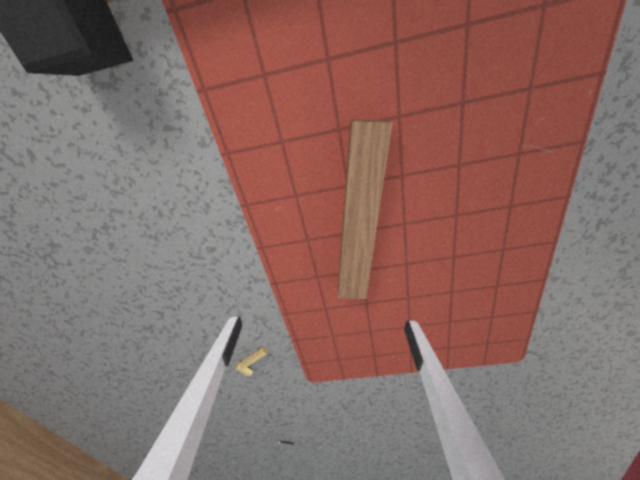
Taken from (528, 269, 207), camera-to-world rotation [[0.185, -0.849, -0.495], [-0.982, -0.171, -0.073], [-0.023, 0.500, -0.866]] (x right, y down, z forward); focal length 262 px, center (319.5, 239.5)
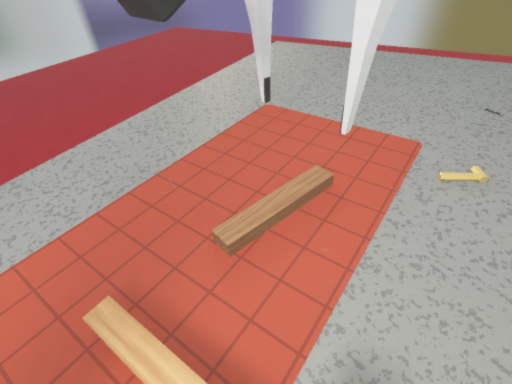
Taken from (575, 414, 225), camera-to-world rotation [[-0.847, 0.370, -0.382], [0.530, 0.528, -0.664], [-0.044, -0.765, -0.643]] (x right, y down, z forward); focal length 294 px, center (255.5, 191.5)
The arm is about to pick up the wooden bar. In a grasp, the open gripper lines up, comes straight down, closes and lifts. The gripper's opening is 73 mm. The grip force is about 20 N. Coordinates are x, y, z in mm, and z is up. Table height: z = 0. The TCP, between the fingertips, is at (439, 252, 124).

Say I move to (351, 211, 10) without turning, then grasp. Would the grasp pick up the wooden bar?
No

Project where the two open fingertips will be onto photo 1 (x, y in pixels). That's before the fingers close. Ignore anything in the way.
(312, 300) and (385, 302)

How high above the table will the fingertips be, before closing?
10 mm
